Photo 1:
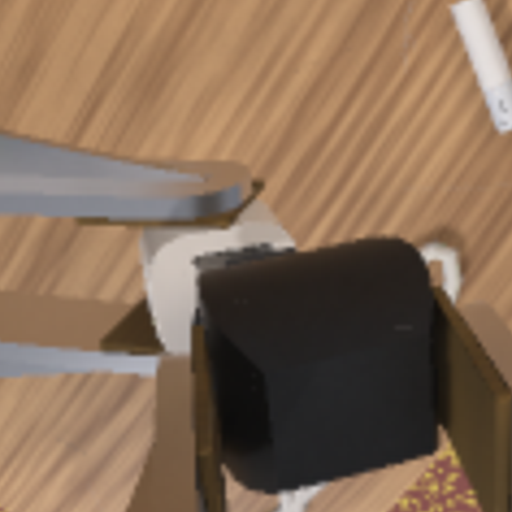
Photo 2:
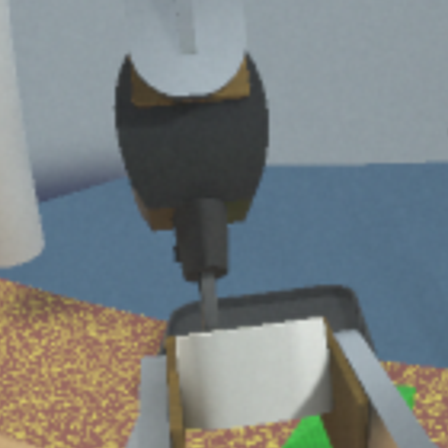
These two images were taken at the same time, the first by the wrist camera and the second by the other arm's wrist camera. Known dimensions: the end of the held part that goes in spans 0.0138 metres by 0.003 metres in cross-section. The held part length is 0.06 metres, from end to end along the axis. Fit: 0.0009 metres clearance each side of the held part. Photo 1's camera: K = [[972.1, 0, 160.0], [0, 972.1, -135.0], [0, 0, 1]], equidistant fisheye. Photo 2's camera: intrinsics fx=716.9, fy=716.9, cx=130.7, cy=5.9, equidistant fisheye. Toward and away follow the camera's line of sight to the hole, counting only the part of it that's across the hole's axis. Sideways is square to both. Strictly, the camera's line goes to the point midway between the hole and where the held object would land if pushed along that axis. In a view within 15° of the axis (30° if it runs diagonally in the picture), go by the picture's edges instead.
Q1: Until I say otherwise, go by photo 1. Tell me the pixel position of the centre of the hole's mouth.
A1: [234, 261]
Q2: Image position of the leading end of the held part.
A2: [260, 260]
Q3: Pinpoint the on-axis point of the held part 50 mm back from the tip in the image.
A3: [334, 384]
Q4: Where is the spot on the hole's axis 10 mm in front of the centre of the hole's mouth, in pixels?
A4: [245, 281]
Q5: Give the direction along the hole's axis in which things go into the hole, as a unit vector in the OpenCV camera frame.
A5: [-0.12, 0.03, 0.99]
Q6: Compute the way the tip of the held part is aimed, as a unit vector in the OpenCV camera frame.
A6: [-0.12, 0.02, 0.99]
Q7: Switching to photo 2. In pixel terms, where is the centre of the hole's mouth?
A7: [212, 335]
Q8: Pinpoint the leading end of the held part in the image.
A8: [211, 329]
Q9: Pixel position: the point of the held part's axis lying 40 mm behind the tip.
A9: [191, 144]
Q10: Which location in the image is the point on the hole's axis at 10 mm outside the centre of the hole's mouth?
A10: [207, 286]
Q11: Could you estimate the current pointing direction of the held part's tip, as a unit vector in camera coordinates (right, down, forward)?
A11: [0.07, 0.87, -0.48]
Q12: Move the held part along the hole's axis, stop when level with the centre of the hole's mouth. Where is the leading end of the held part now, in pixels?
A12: [212, 336]
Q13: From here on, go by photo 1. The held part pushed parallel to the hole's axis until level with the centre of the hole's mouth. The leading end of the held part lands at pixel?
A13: [258, 257]
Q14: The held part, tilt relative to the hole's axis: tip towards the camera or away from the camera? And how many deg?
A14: towards, 0.3°
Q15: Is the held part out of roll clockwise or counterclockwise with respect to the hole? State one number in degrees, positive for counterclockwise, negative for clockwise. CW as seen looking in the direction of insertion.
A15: 0.0
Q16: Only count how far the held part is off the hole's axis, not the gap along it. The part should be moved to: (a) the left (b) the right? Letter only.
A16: a
